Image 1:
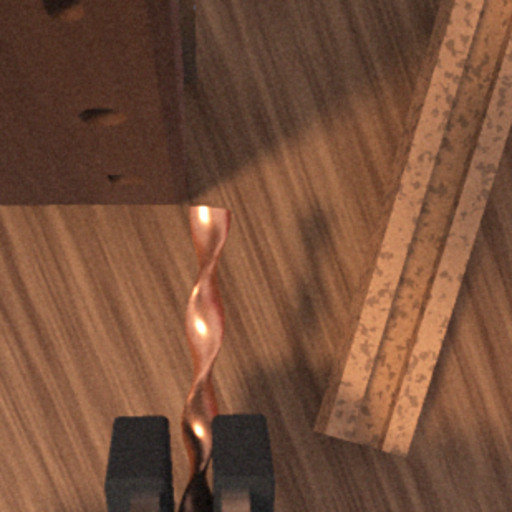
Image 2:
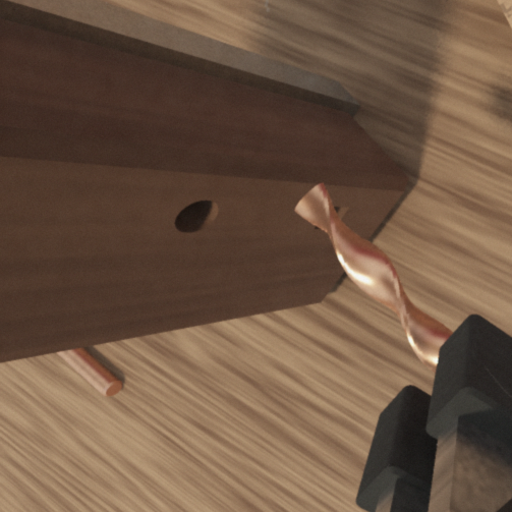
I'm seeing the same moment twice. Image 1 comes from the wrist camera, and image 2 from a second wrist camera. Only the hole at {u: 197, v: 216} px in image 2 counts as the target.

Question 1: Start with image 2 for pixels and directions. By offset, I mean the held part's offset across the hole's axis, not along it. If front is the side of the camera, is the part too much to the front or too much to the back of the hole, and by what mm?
Too much to the front, 4.6 mm.
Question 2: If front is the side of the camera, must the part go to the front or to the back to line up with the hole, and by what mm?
To the back, 4.6 mm.
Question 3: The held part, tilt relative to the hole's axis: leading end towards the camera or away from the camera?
towards
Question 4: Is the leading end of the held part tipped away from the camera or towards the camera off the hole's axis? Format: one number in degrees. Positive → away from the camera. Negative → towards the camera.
-7
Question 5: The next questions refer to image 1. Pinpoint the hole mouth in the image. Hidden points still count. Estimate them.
(103, 117)
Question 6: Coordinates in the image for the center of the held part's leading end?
(210, 209)
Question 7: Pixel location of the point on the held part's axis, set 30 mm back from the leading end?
(199, 440)
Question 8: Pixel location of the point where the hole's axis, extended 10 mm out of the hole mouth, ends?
(107, 203)
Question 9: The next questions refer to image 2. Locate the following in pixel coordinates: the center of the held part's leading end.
(309, 197)
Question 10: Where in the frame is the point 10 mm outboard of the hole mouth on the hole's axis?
(242, 270)
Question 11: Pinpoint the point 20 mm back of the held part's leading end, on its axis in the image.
(410, 315)
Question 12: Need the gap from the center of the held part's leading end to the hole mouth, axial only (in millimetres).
9.9 mm
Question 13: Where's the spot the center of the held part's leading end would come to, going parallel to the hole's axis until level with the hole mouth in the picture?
(262, 144)
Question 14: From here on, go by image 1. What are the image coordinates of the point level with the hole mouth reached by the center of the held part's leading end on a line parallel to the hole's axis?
(208, 126)
